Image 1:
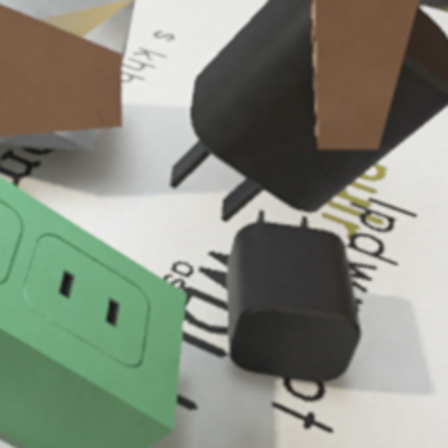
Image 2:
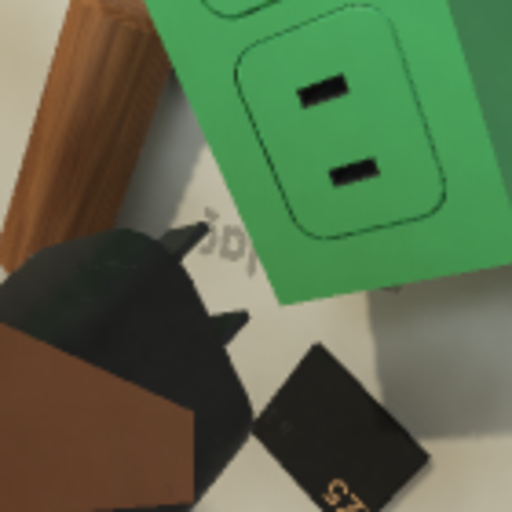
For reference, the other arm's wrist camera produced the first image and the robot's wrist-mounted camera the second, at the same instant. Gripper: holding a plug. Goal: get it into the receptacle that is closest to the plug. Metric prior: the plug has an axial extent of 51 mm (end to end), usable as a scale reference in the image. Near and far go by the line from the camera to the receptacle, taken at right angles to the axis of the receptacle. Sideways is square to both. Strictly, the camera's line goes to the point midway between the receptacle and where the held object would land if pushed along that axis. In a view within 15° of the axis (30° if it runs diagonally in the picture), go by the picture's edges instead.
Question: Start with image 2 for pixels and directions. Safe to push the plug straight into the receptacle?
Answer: Yes. It's lined up and straight, so push it straight in.
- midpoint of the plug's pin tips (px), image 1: (198, 195)
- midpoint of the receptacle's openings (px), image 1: (89, 298)
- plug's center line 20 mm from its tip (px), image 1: (265, 132)
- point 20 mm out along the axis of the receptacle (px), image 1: (142, 248)
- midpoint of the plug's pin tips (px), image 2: (210, 273)
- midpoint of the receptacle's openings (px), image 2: (338, 133)
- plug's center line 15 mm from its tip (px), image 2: (147, 339)
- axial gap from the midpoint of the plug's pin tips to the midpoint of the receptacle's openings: 38.5 mm
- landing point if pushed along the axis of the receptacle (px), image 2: (339, 132)
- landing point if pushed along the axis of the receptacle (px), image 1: (89, 298)
